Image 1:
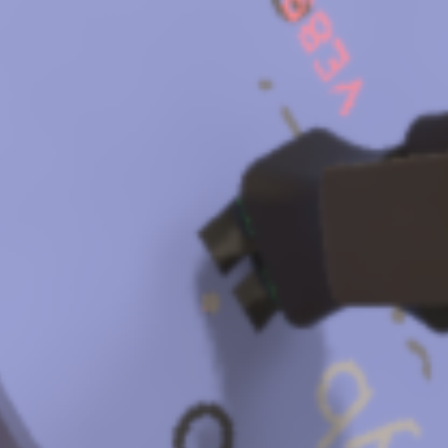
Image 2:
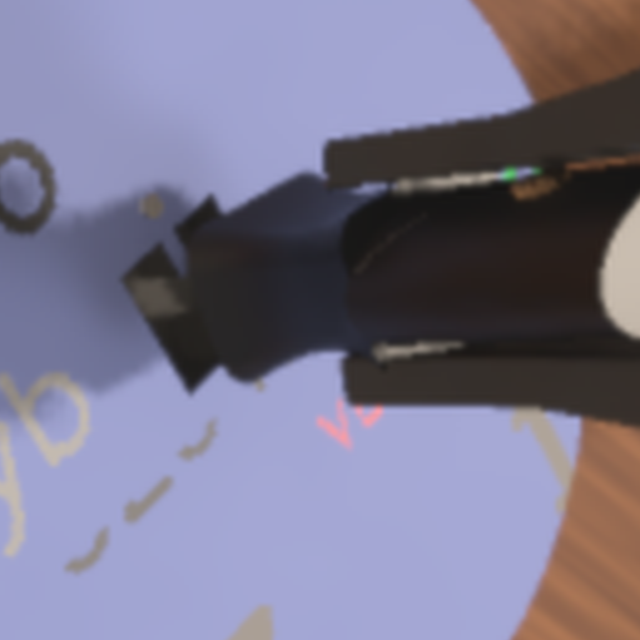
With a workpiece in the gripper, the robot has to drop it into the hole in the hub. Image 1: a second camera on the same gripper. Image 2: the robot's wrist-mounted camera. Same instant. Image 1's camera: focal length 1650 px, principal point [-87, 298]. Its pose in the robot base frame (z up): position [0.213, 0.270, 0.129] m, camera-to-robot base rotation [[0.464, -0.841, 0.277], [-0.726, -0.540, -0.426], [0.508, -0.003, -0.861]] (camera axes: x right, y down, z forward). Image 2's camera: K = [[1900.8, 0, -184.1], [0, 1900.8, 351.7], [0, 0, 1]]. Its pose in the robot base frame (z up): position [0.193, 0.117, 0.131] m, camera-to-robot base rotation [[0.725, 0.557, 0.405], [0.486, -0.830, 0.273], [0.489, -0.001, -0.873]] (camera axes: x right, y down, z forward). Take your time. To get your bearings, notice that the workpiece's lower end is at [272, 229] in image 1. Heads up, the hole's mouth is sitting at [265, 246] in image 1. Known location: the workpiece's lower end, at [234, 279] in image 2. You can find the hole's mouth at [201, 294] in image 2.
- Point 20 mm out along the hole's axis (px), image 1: [425, 239]
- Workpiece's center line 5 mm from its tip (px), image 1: [309, 228]
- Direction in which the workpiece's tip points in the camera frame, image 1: [-0.49, -0.01, 0.87]
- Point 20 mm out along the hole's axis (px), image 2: [379, 286]
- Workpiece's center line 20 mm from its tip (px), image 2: [415, 265]
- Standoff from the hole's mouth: 2 mm
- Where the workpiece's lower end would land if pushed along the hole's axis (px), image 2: [215, 280]
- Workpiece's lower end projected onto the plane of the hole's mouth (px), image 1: [256, 230]

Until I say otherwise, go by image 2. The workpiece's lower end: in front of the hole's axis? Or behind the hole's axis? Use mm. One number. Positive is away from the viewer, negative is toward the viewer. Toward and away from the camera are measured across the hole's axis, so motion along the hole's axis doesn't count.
2

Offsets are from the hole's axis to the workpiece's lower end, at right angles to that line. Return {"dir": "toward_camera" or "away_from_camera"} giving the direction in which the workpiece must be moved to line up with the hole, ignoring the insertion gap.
{"dir": "toward_camera"}

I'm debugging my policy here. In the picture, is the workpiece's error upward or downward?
Upward

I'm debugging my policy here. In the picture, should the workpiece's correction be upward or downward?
Downward

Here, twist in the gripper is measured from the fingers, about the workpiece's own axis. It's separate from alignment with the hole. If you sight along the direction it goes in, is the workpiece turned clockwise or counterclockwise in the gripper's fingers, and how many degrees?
Counterclockwise, 18.7 degrees

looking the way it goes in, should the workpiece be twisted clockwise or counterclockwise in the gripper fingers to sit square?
clockwise

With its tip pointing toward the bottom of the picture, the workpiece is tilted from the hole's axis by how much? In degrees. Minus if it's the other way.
1.2

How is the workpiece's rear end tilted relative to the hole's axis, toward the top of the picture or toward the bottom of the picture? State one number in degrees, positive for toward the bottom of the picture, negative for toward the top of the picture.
-1.2

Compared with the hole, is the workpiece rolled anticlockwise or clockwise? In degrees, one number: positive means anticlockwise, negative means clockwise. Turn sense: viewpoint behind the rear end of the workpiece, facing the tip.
-12.2

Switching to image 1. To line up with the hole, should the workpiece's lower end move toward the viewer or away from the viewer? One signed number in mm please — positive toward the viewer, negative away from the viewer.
-1

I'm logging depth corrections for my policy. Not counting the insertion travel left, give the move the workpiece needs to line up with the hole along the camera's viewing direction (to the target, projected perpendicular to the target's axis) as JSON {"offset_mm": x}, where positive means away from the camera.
{"offset_mm": 1}
